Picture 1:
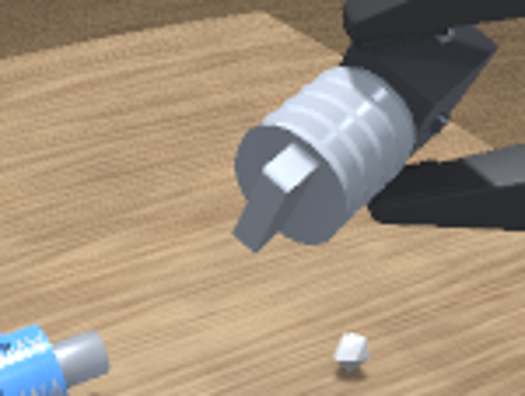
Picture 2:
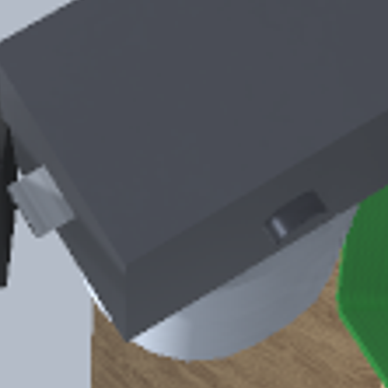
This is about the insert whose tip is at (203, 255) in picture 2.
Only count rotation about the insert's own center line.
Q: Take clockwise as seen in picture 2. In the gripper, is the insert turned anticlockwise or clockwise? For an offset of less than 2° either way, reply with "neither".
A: anticlockwise
